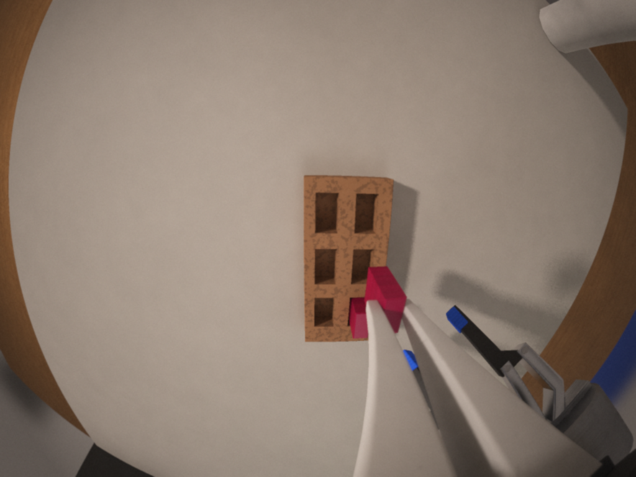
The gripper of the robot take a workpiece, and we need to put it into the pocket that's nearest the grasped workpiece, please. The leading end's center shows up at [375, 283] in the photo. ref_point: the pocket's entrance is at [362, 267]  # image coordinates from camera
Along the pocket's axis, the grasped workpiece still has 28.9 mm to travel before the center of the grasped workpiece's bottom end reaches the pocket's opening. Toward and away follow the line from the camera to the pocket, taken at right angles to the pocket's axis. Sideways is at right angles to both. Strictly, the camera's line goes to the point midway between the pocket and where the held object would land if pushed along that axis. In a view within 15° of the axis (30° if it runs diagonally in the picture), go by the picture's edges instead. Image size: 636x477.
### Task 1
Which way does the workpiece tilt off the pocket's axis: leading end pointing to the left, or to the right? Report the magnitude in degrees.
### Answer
1.3° left
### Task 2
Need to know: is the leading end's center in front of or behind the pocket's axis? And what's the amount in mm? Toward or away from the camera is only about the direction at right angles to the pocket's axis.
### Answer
2.2 mm in front
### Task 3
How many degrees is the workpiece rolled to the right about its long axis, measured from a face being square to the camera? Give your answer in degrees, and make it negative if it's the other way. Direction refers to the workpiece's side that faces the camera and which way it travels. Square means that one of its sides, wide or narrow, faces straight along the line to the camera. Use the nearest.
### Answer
29.3
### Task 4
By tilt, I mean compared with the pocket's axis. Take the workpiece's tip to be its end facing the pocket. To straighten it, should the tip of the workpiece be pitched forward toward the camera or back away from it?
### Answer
The tip should be pitched back away from the camera.
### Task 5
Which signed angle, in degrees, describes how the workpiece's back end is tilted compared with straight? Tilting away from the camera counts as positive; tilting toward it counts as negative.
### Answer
+5.7°
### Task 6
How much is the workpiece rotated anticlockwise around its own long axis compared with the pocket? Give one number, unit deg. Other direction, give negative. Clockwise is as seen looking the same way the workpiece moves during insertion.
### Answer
0.0
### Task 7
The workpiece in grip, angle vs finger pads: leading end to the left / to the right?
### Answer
Left
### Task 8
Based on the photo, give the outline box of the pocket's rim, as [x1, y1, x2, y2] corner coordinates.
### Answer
[350, 249, 374, 284]
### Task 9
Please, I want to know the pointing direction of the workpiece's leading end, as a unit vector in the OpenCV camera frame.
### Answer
[-0.08, -0.38, 0.92]
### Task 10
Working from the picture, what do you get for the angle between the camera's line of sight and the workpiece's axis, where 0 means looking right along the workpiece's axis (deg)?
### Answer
36.8
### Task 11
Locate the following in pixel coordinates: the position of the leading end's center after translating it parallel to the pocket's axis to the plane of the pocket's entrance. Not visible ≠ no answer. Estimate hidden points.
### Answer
[365, 262]
